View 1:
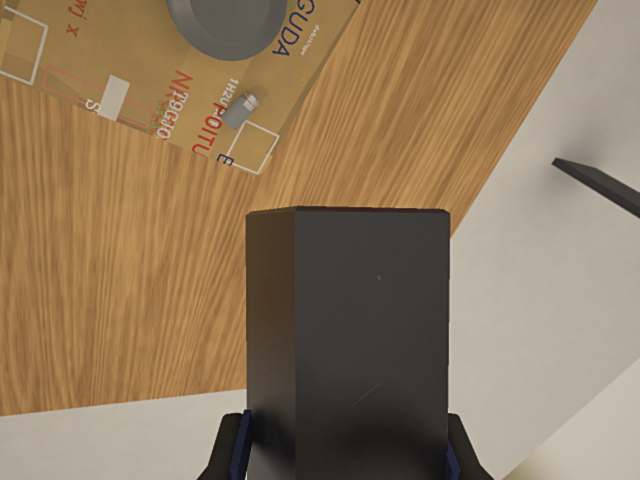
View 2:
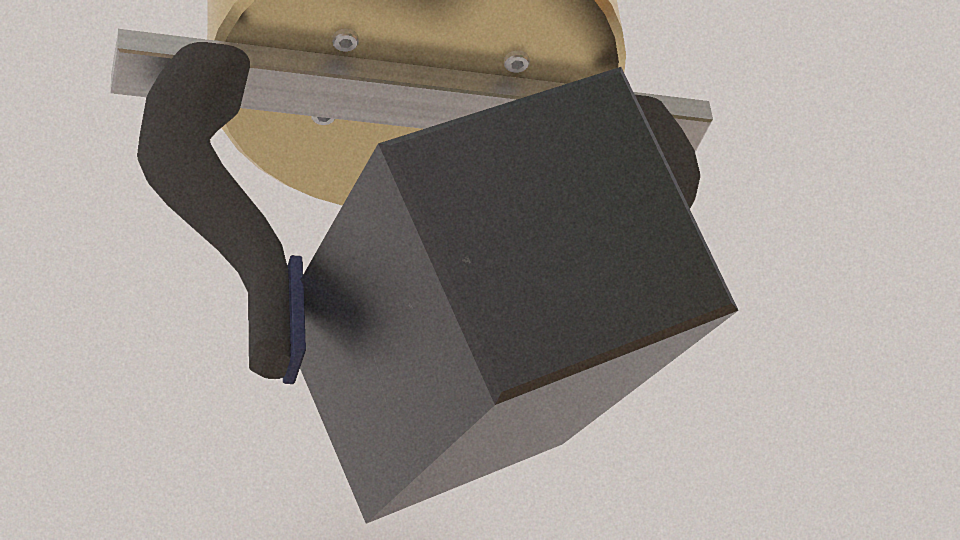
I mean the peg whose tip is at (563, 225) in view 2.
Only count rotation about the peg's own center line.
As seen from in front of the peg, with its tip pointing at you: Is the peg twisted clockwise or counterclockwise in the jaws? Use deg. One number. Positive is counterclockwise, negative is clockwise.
25
